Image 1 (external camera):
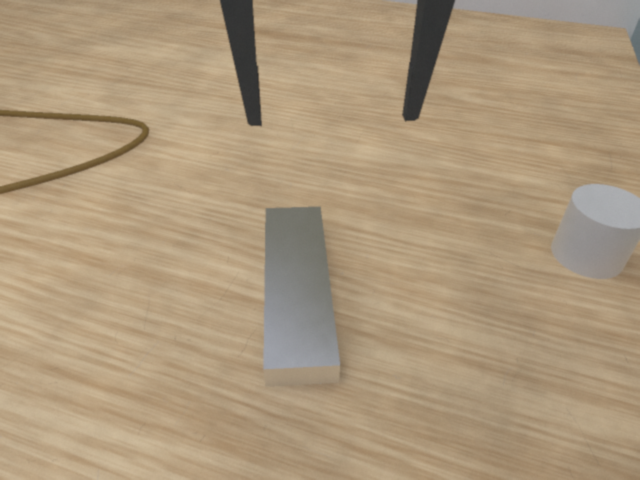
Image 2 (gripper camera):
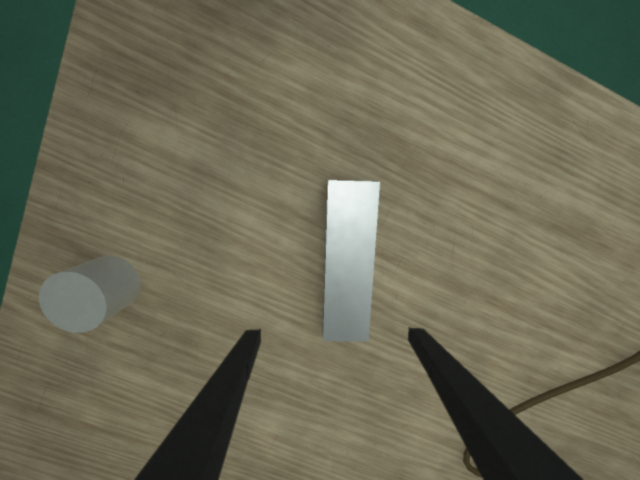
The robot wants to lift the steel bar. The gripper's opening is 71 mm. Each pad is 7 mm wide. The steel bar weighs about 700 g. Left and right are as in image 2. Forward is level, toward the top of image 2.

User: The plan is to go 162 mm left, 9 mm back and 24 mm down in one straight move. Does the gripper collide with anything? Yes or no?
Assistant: No
